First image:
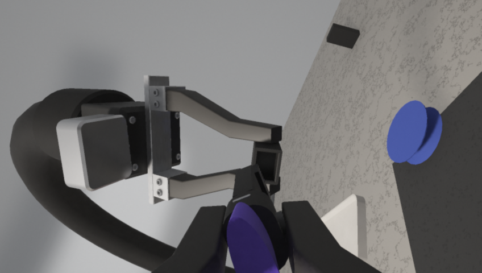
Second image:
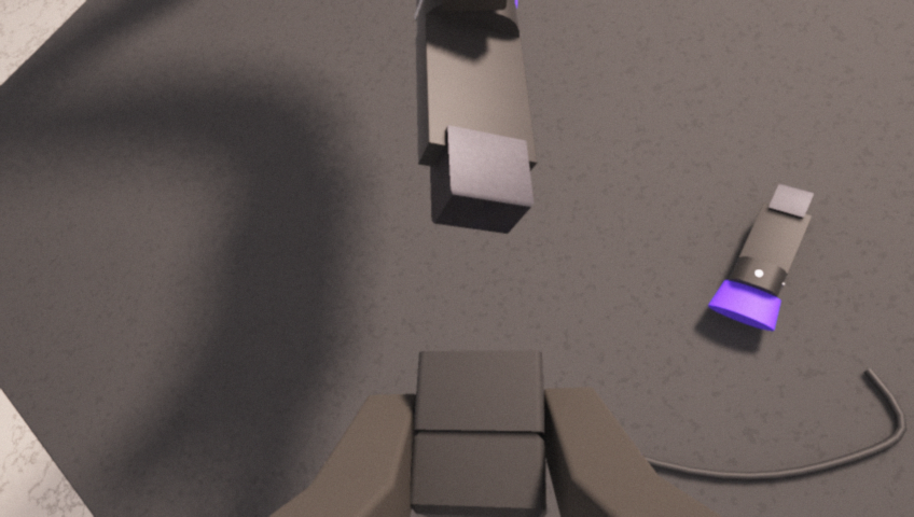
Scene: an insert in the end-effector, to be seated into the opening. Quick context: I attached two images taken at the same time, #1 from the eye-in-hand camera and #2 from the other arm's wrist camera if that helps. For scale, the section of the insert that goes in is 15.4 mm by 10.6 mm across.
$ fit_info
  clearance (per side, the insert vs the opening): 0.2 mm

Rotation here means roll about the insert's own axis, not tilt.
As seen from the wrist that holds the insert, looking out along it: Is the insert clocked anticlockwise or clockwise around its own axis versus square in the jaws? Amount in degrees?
Anticlockwise, 18°
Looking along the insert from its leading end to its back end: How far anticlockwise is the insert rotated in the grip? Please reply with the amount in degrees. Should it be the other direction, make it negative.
-18
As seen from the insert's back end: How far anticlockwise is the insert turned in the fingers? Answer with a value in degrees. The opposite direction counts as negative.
18
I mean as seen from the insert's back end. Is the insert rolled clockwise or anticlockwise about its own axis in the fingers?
Anticlockwise
